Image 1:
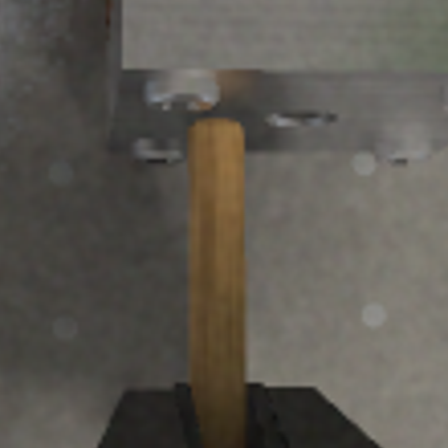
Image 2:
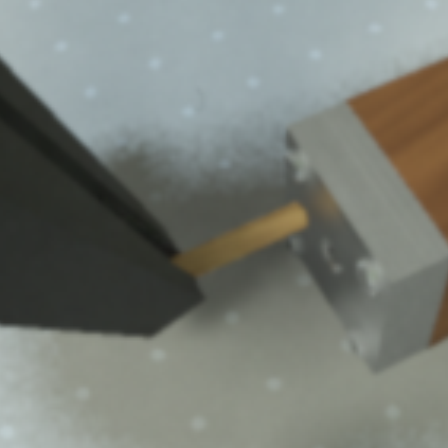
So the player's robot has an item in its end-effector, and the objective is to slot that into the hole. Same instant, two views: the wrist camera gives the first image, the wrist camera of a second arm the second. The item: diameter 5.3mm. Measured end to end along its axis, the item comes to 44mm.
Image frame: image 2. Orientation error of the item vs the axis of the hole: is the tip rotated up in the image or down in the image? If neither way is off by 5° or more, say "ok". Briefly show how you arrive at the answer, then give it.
Tip at (303, 213)
20 mm back along its center line: (211, 255)
If it were straight, that would be at (211, 255)
The difference has a component of 0.0 px down in the image
At about 5.27 px/mm, that's 0.0 / 5.27 = 0.0 mm
Its back end leans asin(0.0 / 20) = 0° that way
Answer: ok
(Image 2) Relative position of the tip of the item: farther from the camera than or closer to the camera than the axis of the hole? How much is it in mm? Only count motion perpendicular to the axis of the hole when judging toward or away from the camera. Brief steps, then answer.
Image 2: tip at (303, 213), hole at (331, 256)
Image 1: tip at (215, 122), hole at (302, 119)
Let g be the gap along the axis, d the offset away from image 2's camera, and s the offset downward in image 2
s ≈ -9.8 mm
In image 2 it looks 1.4 mm out along the axis: 0.96 g + 0.28 d + 0.01 s = 1.4
In image 1 it looks -8.3 mm across the axis (right is positive): -0.61 d + 0.79 s = -8.3
Solving: g = 1.3 mm, d = 0.9 mm
Answer: farther, 0.9 mm
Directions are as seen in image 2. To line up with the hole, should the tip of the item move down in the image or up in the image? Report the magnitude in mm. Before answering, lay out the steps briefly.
Tip at (303, 213), hole at (331, 256)
Gap along the axis ≈ 1.2 mm
Pushed straight in, it lands at (308, 211)
Its miss has a component of 50.5 px up in the image
Scale that way ≈ 5.17 px/mm
Offset = 50.5 / 5.17 = 9.8 mm
Answer: down, 9.8 mm
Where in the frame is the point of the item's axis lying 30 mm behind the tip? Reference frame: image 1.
(218, 438)
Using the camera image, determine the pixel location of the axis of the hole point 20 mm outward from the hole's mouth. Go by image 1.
(306, 320)
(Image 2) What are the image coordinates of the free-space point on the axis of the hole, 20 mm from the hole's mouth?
(239, 299)
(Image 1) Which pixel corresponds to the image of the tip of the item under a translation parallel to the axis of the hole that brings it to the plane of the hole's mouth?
(215, 110)
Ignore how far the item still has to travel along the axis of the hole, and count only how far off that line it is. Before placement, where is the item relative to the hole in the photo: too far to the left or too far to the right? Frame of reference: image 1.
It's too far to the left.
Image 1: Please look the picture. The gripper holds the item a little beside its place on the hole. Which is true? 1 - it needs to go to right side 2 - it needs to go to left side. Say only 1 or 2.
1
